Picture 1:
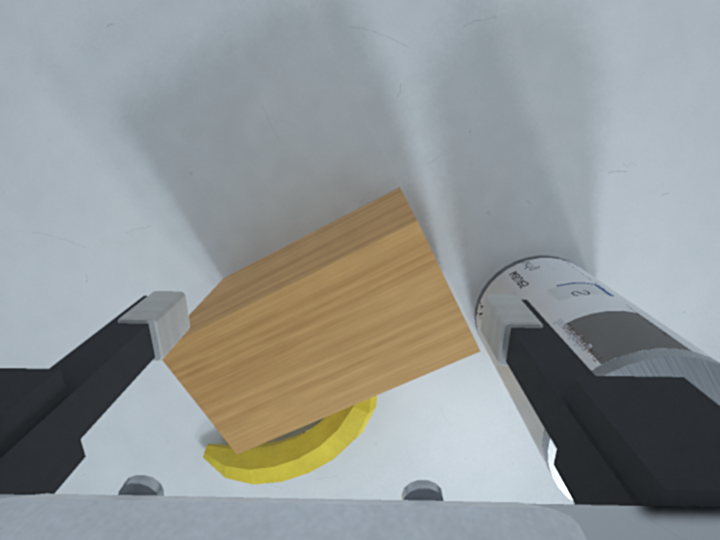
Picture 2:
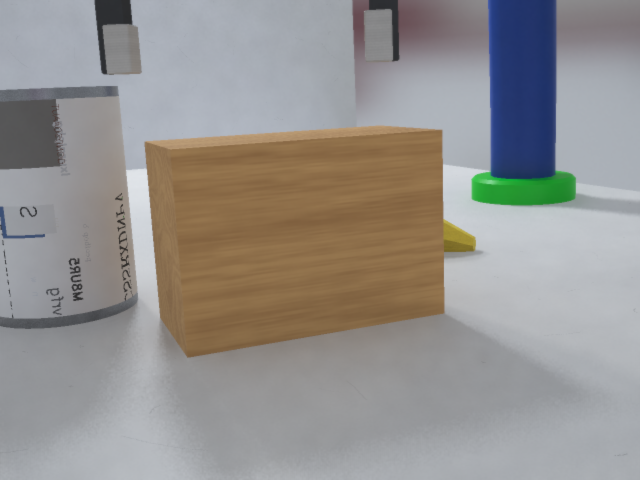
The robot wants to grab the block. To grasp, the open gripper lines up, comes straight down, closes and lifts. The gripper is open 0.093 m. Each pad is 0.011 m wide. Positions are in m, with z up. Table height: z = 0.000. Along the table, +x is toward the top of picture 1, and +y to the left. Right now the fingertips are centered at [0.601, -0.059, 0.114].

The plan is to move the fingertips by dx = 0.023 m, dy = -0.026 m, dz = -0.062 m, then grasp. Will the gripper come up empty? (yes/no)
yes
